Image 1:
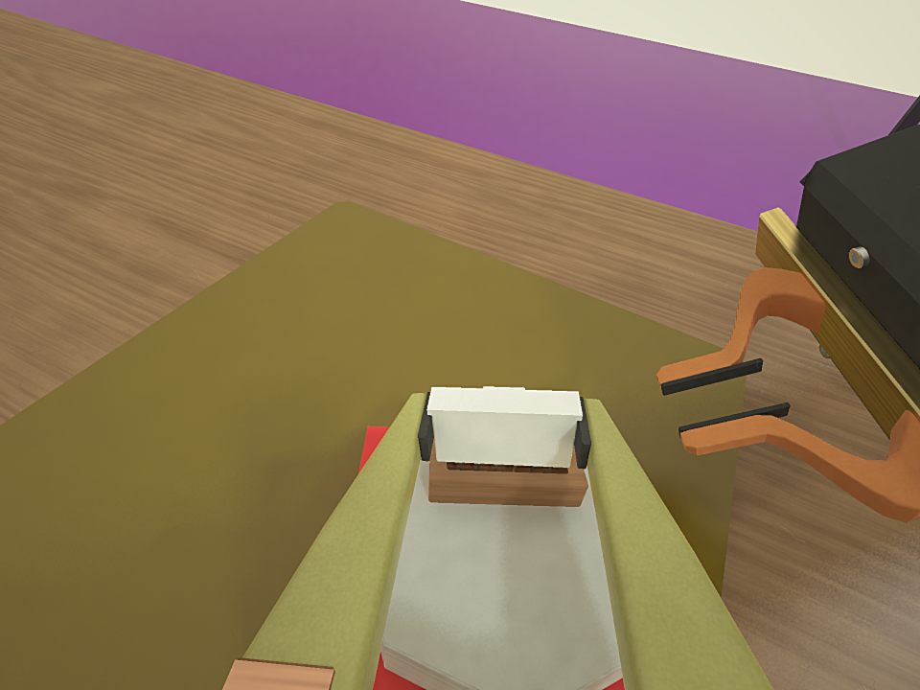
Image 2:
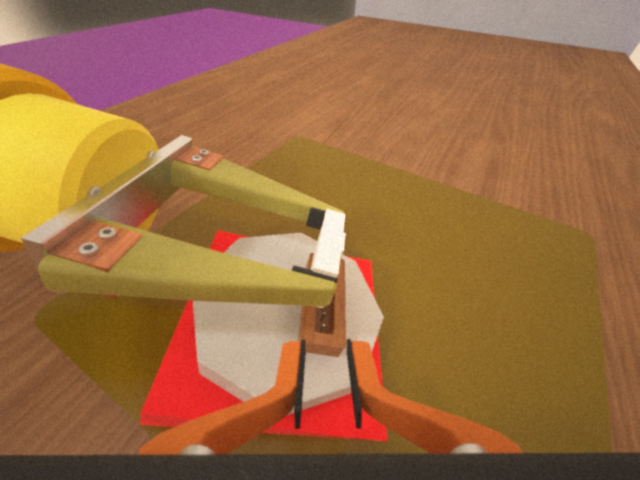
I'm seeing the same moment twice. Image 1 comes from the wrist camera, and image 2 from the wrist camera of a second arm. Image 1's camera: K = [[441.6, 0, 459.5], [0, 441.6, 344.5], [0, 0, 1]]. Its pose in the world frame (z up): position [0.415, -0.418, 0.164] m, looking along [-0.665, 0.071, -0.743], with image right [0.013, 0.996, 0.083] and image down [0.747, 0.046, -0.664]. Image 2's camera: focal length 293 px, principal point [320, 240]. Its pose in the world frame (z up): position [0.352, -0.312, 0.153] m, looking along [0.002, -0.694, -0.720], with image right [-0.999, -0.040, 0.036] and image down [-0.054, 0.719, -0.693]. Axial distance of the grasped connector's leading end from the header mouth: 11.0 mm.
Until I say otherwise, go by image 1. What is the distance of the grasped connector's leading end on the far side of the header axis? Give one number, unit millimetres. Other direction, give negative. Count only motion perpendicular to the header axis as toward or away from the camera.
-6.9
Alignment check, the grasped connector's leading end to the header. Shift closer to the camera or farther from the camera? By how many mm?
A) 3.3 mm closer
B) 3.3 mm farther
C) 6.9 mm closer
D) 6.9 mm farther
D
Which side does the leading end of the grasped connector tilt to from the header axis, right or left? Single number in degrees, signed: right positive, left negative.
7
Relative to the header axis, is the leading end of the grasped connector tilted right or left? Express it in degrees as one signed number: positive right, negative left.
7
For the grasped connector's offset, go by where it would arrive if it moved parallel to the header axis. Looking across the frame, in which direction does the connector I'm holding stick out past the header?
To the left.
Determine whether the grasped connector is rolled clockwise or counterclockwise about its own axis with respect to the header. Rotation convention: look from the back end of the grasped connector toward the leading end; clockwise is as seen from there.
clockwise
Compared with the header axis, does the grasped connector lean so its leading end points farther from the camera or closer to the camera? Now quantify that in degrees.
2 degrees farther
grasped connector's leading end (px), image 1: [502, 453]
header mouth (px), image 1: [507, 460]
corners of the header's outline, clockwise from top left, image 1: [446, 447], [563, 452], [569, 474], [446, 469]
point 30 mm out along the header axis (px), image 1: [522, 393]
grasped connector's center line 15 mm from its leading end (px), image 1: [503, 418]
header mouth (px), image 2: [325, 295]
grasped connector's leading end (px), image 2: [319, 273]
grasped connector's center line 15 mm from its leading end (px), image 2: [327, 249]
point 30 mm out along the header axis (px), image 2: [344, 255]
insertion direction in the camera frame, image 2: [-0.24, 0.67, 0.71]
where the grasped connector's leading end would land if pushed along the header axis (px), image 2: [313, 286]
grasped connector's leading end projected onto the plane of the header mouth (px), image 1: [497, 476]
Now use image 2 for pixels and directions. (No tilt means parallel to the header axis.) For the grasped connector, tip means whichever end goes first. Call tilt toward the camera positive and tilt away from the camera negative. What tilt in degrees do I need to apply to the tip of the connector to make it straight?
-7°
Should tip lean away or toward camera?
away
